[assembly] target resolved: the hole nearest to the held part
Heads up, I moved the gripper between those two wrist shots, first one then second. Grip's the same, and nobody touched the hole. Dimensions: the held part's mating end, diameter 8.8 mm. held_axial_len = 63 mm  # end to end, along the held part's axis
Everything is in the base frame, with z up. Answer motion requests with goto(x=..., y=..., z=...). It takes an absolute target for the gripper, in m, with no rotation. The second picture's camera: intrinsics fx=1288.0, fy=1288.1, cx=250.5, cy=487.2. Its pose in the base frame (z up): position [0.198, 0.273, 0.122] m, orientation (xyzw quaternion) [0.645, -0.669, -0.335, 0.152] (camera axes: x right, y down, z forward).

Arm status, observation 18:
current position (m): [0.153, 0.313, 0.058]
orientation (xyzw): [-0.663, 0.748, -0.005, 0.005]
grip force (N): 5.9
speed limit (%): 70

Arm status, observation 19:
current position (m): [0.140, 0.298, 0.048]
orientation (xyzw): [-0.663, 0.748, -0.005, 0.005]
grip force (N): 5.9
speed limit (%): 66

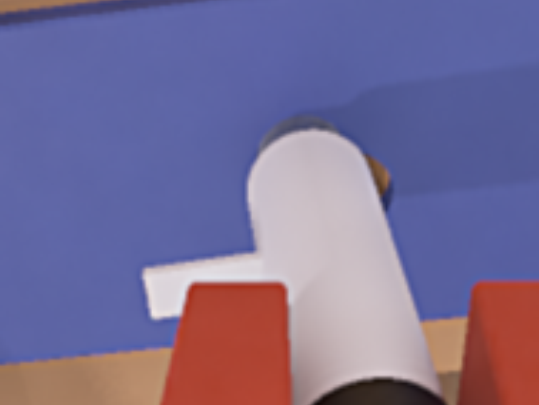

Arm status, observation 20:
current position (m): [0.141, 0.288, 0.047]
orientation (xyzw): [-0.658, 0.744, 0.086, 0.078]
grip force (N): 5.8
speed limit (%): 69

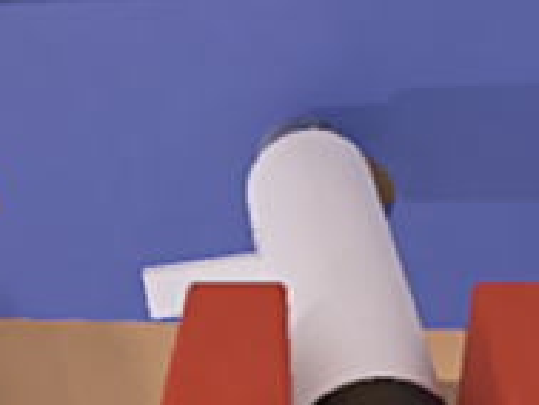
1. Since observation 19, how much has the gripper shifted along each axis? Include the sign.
[0.001, -0.010, -0.001]
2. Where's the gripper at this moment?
[0.141, 0.288, 0.047]
